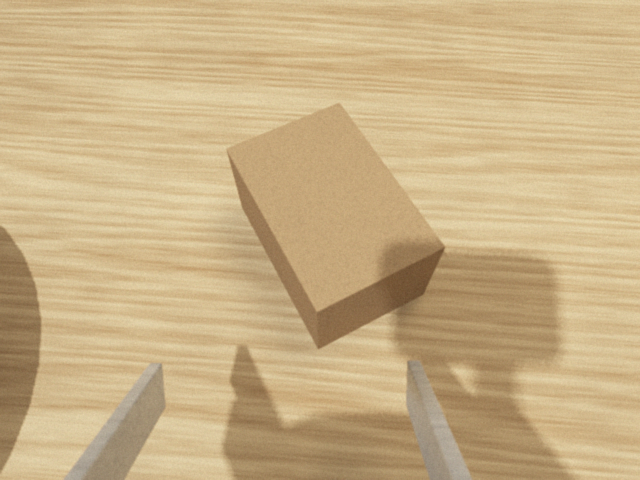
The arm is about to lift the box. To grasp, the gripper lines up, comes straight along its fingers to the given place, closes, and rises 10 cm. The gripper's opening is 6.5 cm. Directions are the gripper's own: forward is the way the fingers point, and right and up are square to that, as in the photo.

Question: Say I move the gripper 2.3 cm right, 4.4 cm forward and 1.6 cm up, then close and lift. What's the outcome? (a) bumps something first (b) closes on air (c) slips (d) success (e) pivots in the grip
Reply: c
